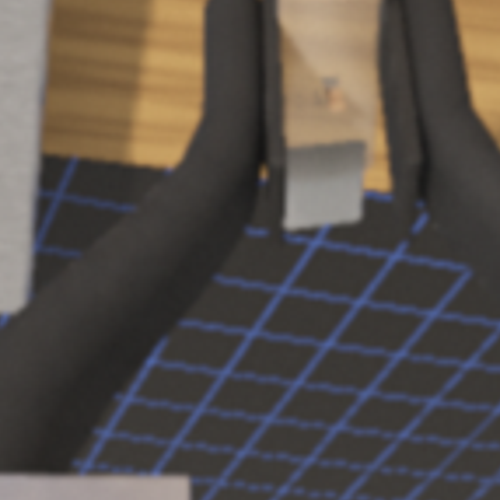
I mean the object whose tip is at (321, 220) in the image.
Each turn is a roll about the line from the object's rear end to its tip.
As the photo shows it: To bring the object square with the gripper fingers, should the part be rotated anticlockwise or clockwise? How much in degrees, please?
8 degrees clockwise

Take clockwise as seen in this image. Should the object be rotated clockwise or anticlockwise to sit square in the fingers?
clockwise

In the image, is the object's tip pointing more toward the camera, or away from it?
away
